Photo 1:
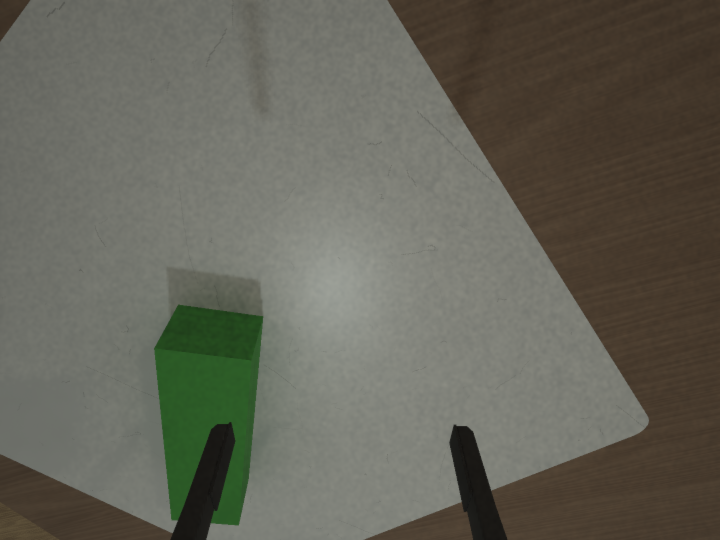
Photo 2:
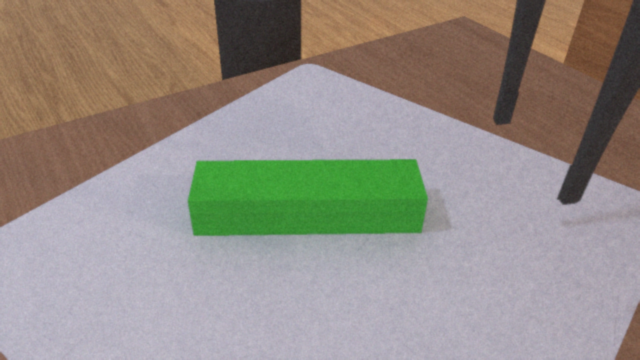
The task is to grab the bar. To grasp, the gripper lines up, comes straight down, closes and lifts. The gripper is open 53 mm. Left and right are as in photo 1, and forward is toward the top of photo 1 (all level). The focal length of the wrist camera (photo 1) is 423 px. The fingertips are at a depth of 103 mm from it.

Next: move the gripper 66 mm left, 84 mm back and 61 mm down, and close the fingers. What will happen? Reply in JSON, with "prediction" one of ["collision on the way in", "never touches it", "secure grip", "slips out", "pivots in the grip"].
{"prediction": "secure grip"}

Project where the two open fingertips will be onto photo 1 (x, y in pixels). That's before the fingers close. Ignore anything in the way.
[152, 430] and [266, 431]

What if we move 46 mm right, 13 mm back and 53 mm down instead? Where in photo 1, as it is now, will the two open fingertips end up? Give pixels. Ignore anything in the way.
[399, 323] and [542, 326]

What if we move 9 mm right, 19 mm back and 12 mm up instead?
[270, 522] and [486, 523]
